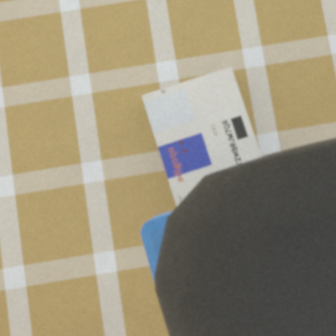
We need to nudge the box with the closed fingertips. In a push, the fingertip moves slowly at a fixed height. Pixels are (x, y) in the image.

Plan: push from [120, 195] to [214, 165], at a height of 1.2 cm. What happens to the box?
It slides, and turns counterclockwise by about 25° (seen from above).
